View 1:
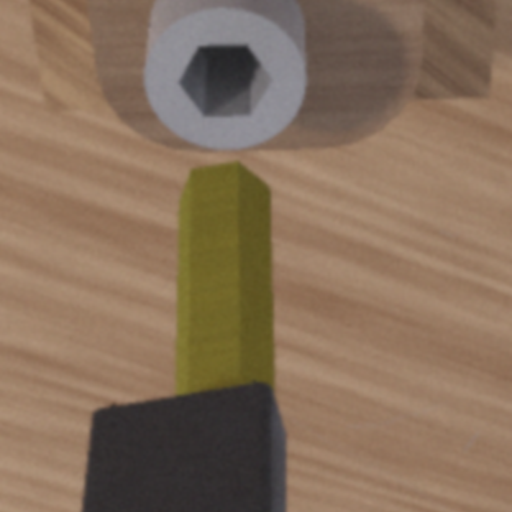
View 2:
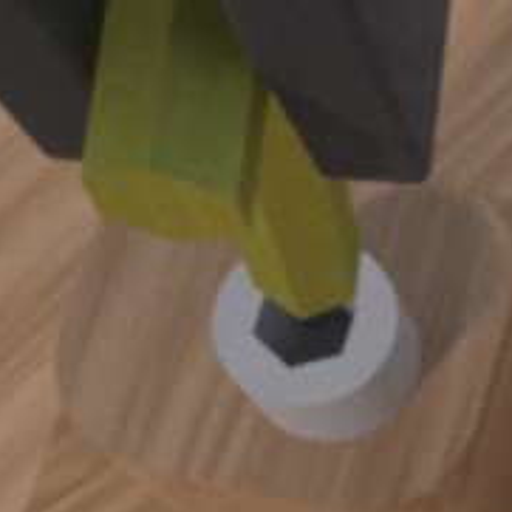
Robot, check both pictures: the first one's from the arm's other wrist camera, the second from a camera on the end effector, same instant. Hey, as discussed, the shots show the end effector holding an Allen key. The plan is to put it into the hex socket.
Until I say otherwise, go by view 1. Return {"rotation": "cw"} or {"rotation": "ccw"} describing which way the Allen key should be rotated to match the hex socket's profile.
{"rotation": "cw"}
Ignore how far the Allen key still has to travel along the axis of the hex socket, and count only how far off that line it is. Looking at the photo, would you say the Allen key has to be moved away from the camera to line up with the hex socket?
No
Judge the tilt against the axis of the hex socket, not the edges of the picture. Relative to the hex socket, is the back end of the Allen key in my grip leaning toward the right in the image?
Yes
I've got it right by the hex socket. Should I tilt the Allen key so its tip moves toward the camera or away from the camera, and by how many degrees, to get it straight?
Tip away from the camera, 9°
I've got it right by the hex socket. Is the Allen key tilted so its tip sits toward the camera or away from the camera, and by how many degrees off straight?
Tip toward the camera, 9°
